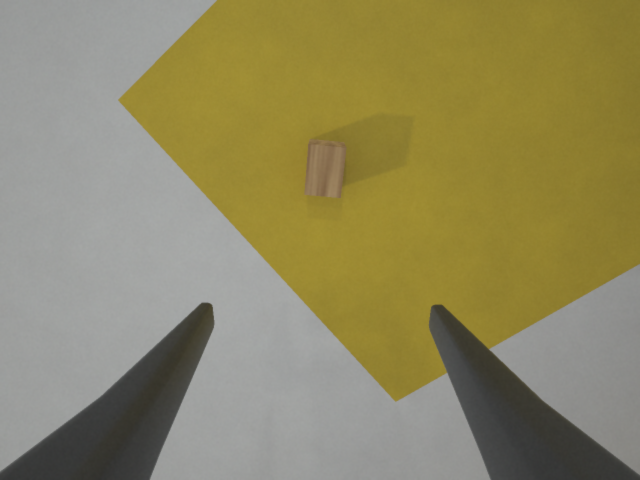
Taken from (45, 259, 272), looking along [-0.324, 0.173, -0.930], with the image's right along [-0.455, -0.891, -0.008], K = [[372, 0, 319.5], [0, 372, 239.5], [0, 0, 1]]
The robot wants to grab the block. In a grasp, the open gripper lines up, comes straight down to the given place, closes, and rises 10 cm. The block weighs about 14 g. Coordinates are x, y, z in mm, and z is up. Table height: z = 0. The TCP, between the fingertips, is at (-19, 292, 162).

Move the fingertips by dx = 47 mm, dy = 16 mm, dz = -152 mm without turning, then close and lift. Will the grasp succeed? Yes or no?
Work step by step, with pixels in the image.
Open fingertips: (216, 150) and (324, 150)
Their height above the table: 9 mm
Way in: a finger hits the block at (326, 162).
Answer: No
